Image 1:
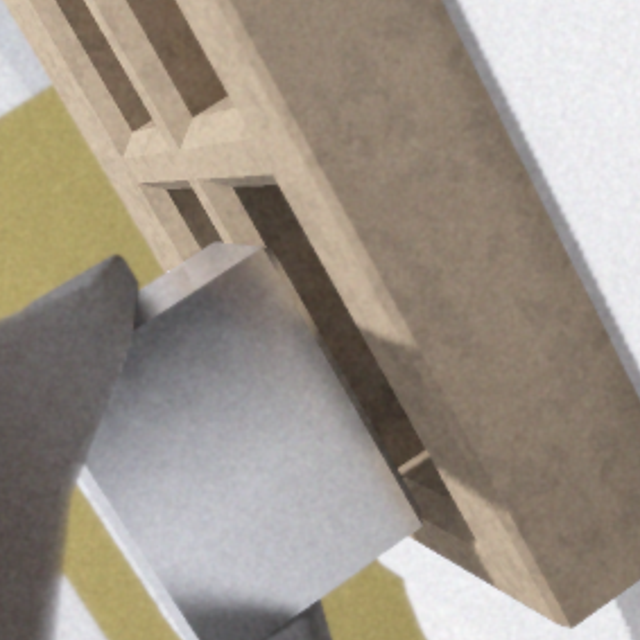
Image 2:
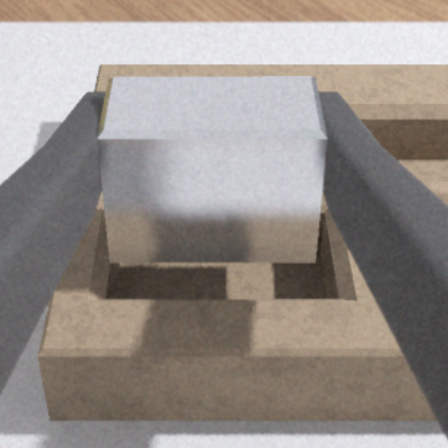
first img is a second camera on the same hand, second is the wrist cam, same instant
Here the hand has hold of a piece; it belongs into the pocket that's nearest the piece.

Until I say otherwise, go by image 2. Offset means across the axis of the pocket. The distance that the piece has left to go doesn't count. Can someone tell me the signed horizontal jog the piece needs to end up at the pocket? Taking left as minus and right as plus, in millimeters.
+1.3 mm

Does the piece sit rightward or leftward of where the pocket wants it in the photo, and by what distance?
Leftward, 1.3 mm

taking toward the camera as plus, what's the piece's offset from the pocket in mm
-0.9 mm

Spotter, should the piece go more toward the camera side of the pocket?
Yes

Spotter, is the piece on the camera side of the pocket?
No
